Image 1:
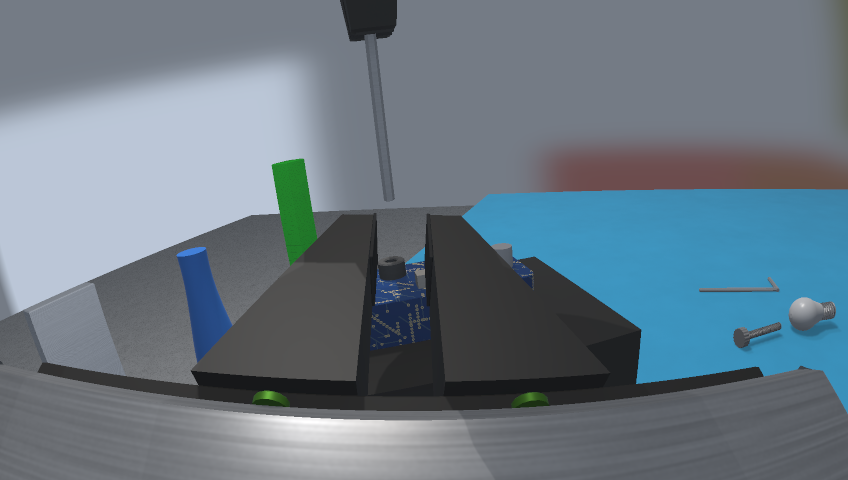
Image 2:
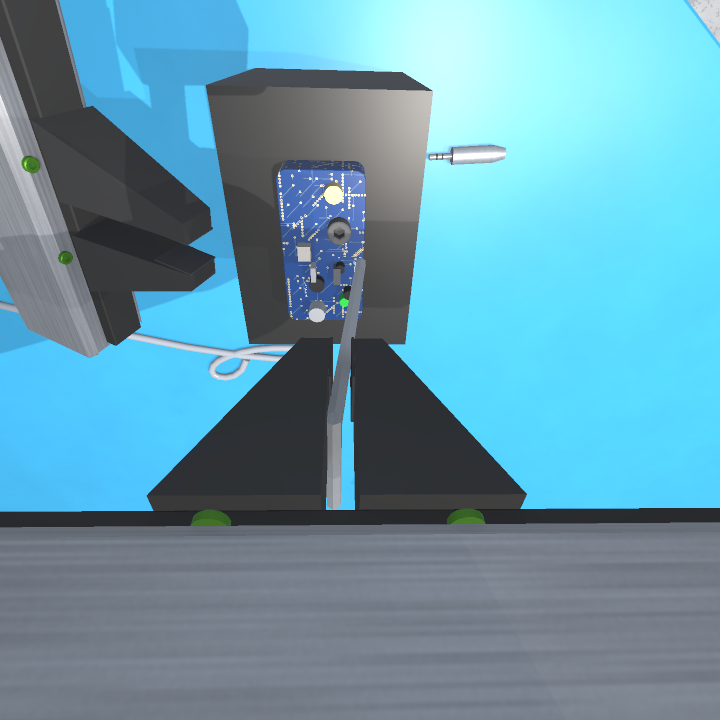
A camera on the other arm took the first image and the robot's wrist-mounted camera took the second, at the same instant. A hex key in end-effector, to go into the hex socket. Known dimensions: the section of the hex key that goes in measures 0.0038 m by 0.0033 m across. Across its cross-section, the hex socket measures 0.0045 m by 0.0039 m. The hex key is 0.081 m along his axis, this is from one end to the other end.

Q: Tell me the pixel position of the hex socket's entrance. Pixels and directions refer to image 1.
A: (390, 260)
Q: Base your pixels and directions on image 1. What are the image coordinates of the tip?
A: (389, 200)
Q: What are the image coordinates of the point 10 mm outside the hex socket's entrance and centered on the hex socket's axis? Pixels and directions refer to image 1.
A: (386, 231)
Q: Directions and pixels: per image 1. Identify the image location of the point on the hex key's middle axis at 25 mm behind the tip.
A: (380, 128)
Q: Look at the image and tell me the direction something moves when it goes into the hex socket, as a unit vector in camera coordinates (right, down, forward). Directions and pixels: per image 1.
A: [0.12, 0.96, 0.26]
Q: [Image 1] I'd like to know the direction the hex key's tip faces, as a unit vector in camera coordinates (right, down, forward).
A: [0.10, 0.93, 0.36]
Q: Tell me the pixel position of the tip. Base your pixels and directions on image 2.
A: (361, 262)
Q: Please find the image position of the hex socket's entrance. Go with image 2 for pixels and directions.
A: (339, 233)
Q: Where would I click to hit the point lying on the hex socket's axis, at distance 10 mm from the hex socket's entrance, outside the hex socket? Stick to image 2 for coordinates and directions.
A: (338, 244)
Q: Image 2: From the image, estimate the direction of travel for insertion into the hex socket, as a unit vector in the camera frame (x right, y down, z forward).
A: [-0.03, -0.61, 0.79]
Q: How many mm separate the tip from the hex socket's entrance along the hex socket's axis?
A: 18.9 mm
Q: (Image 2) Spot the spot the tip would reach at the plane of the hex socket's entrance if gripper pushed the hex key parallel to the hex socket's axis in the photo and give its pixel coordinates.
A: (359, 241)
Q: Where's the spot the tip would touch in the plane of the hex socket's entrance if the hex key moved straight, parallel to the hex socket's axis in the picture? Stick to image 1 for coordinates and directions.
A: (396, 252)
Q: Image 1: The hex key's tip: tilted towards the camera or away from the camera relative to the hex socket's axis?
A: Away
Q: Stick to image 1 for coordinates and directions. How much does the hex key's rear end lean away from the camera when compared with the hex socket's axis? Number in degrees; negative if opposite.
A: -5.8
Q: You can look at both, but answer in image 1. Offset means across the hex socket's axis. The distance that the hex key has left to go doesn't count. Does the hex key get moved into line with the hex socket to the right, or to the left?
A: left
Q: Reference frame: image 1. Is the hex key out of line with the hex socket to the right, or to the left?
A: right
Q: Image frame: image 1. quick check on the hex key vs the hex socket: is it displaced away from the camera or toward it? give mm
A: away from the camera, 8.2 mm
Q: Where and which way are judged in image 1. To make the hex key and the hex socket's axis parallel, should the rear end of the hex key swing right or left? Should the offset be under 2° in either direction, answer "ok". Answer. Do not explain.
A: ok
